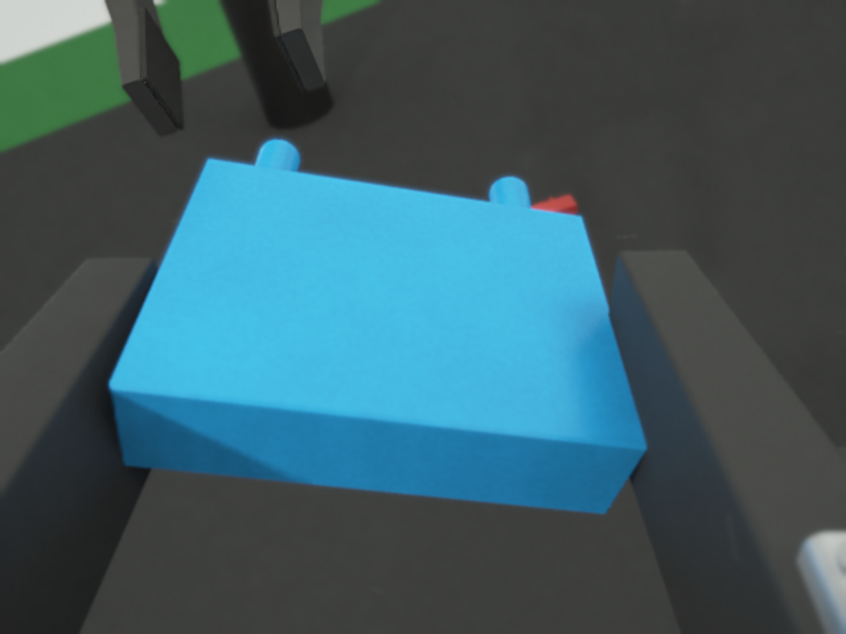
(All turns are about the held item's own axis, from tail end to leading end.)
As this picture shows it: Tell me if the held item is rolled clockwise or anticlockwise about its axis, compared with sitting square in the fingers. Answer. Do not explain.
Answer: clockwise
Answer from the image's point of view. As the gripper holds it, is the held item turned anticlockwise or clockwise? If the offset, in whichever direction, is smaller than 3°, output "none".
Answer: clockwise
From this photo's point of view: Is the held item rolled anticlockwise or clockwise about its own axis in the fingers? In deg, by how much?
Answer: 11° clockwise
